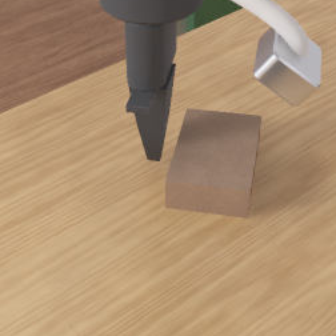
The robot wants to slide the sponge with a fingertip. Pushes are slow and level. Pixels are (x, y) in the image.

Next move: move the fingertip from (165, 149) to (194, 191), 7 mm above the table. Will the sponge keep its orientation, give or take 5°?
No
